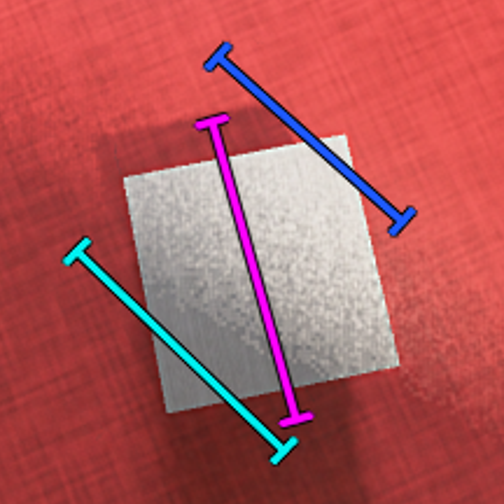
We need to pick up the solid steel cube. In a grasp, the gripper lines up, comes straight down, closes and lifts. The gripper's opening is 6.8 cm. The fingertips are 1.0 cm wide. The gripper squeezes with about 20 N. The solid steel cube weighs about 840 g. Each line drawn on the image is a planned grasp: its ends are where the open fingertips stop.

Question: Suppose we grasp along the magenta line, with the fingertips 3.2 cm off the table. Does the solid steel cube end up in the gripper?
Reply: Yes
